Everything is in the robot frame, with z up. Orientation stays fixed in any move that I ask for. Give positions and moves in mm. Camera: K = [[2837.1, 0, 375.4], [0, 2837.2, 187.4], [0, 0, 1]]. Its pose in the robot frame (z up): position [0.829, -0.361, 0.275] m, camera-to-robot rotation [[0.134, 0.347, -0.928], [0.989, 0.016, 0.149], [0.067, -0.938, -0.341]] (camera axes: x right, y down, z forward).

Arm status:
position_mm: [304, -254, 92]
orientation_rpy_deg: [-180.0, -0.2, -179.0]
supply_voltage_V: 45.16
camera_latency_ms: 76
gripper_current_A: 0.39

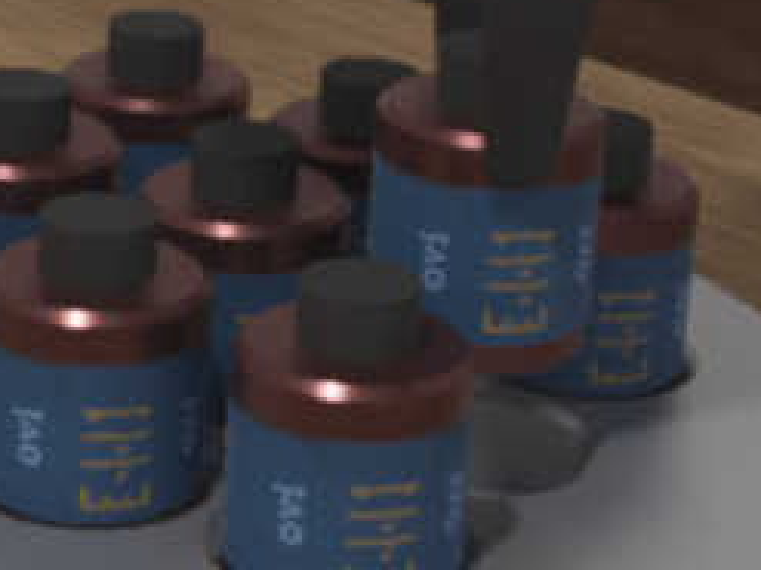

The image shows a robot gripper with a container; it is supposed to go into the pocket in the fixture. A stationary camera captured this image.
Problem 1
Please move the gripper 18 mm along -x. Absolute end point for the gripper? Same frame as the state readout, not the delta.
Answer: [286, -254, 92]
